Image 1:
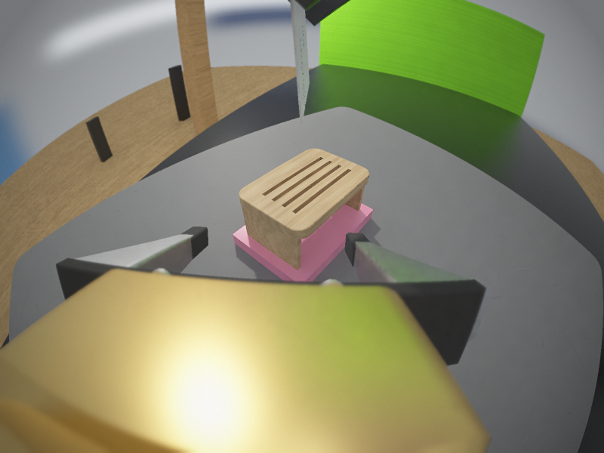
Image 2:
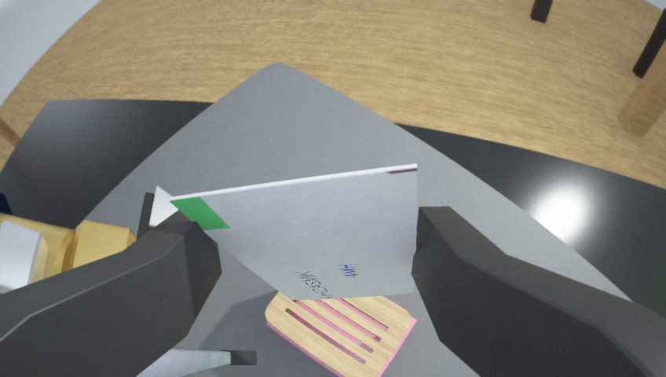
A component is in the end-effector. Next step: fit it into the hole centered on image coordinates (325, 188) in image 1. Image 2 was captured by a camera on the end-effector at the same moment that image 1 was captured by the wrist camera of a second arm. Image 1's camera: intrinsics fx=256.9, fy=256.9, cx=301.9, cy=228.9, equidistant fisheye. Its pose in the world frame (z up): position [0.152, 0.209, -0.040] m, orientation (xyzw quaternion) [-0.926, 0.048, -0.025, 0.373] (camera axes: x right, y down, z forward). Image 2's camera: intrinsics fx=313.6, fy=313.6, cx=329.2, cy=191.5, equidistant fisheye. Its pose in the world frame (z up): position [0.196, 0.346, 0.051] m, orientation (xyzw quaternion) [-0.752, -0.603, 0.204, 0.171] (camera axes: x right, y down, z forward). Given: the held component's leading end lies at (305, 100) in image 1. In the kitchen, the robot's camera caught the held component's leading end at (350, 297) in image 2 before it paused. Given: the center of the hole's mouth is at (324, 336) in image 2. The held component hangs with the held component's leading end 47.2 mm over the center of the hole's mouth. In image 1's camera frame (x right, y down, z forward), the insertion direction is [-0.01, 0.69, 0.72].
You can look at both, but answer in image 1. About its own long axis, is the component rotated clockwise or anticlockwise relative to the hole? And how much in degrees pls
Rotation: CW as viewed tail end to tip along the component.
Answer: Anticlockwise, 35°
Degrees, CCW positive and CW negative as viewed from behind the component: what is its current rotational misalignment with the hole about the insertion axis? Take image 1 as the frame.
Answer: 35°
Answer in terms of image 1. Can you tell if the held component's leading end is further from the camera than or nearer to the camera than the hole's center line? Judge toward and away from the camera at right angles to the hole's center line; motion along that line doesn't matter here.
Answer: Further
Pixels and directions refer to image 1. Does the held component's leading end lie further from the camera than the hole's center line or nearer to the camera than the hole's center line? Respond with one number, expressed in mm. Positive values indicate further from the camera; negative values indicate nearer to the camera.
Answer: +17.3
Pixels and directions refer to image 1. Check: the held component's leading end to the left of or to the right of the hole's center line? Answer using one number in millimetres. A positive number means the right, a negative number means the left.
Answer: -13.3
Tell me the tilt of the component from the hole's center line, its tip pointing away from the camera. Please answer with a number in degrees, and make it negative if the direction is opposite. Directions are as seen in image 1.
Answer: +8
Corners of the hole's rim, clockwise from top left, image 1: (291, 211), (348, 168), (351, 170), (295, 213)
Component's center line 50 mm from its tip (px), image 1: (299, 10)
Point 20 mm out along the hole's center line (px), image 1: (327, 158)
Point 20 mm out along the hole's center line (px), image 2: (319, 333)
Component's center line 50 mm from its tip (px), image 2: (321, 254)
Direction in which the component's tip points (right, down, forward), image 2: [0.23, 0.54, 0.81]
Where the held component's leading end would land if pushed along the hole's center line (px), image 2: (353, 312)
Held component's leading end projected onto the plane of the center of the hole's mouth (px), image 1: (304, 171)
